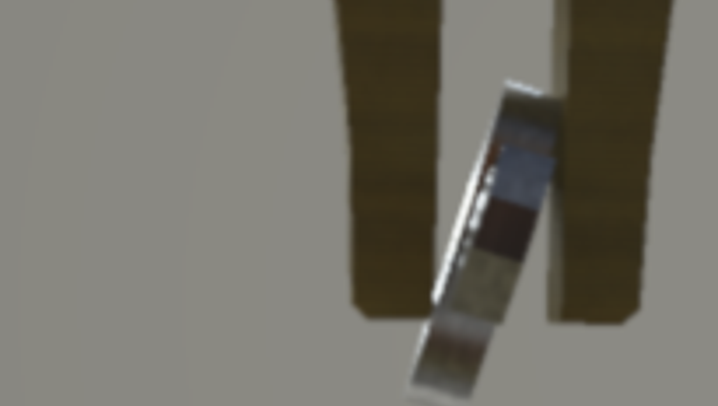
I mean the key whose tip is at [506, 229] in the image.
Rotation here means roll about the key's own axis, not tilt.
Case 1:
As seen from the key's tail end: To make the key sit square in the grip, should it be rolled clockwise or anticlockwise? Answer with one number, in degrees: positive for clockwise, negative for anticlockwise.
16
